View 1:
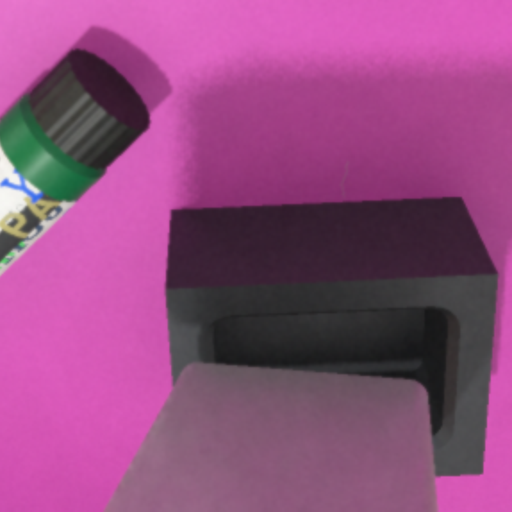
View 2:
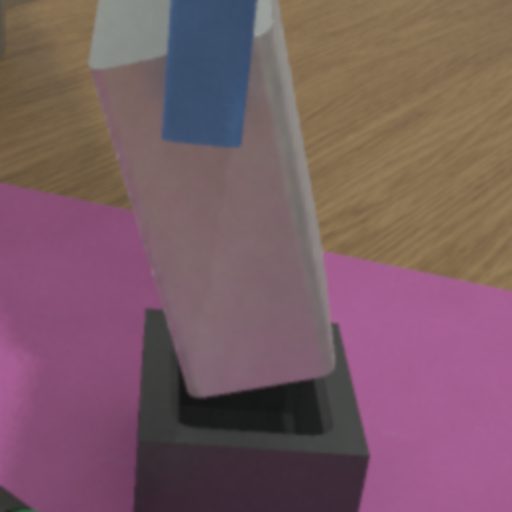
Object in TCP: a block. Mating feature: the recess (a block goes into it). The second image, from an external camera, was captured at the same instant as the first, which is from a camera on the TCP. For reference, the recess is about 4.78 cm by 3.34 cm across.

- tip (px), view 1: (300, 453)
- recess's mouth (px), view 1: (331, 386)
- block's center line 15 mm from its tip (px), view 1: (292, 493)
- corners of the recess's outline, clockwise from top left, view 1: (212, 324), (451, 313), (443, 444), (219, 454)
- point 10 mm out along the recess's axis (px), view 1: (337, 420)
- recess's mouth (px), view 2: (248, 375)
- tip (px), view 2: (258, 321)
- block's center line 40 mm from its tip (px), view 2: (221, 162)
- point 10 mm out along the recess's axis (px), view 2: (252, 338)
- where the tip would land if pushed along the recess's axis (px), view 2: (249, 392)
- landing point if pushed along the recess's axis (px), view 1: (292, 388)

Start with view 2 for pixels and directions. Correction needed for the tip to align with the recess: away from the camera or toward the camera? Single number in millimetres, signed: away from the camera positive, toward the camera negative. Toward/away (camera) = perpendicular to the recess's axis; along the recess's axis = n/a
8.1

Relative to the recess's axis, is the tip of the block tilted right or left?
right

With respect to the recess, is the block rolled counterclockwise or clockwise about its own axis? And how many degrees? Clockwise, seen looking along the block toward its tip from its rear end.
clockwise, 2°

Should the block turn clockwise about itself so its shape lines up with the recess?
no

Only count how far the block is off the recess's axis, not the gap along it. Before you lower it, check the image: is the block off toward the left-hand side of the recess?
No

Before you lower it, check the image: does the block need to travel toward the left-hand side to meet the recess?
Yes

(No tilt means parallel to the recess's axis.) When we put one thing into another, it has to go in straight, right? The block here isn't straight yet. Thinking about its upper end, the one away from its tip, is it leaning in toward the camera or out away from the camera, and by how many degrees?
In toward the camera, 12 degrees.

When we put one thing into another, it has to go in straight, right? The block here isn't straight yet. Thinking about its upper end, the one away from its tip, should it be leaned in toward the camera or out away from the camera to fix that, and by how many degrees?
Out away from the camera, 12 degrees.

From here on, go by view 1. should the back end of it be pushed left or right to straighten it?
right

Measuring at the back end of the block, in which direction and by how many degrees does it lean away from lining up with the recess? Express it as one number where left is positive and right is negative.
+8°

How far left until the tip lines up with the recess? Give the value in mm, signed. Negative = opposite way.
-8.1

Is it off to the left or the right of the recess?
left
